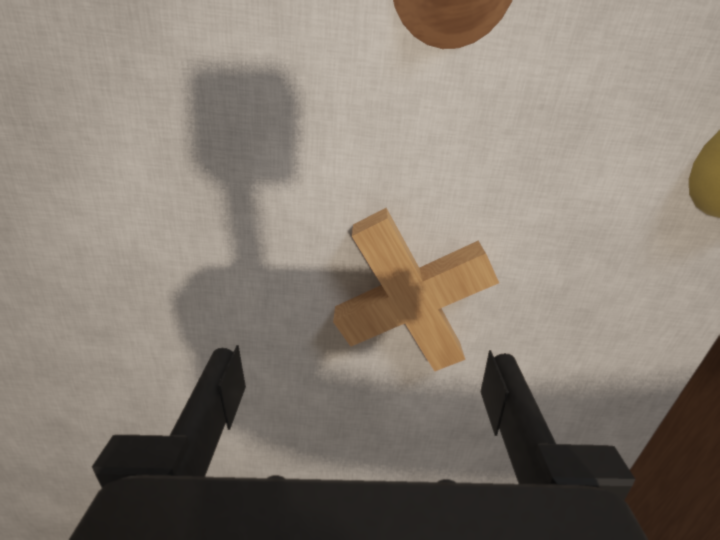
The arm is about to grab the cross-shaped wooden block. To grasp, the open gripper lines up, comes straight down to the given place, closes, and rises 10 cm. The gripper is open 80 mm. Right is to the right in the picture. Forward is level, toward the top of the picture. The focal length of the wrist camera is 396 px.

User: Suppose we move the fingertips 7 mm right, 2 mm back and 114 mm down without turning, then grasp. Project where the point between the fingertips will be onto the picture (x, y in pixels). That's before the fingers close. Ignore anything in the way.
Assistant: (377, 236)

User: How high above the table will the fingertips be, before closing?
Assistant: 25 mm

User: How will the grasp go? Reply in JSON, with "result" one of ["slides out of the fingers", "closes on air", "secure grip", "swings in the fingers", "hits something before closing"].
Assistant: {"result": "closes on air"}

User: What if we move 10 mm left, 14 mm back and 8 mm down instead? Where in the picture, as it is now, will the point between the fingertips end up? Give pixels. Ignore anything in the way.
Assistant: (336, 382)

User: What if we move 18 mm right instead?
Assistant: (417, 369)

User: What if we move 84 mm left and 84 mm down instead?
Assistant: (203, 254)

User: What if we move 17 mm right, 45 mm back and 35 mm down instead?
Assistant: (399, 389)
